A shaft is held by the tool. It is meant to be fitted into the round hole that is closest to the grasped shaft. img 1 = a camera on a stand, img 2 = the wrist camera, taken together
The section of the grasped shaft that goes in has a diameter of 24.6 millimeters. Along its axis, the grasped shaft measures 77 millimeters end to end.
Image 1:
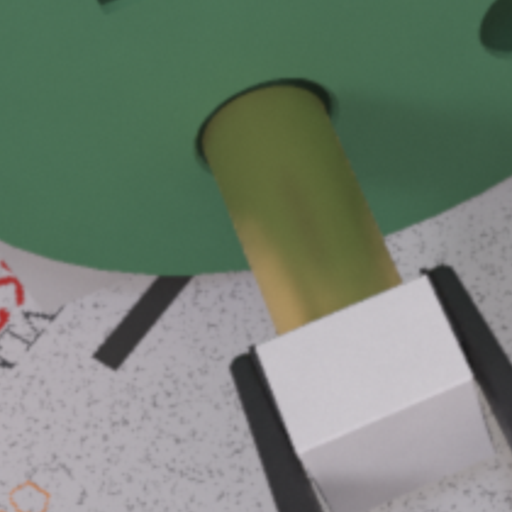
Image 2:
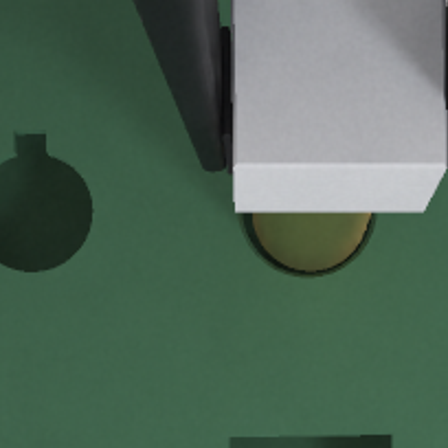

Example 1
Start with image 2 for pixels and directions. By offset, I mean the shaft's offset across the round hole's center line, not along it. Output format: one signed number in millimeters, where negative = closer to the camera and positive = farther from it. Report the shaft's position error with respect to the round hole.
-1.2
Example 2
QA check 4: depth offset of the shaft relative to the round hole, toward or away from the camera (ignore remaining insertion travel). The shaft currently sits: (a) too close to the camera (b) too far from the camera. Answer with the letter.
a
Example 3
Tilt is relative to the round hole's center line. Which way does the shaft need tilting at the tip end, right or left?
Right
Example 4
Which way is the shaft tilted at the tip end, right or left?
Left
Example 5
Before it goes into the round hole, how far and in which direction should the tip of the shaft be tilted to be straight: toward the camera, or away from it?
2° toward the camera
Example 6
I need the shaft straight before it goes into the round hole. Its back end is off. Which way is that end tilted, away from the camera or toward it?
Toward the camera.
